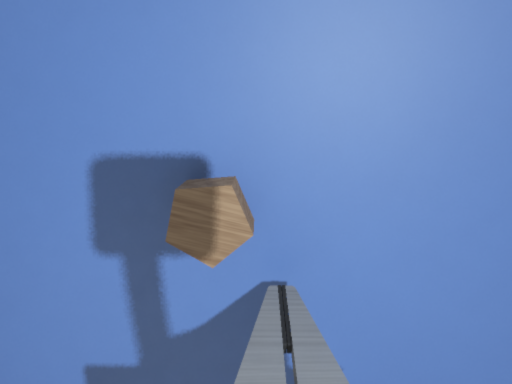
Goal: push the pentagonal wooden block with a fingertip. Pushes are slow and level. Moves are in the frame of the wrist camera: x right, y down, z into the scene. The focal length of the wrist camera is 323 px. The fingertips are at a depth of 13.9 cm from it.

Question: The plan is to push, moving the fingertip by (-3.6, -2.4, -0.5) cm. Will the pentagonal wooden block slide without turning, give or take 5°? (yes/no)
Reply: no
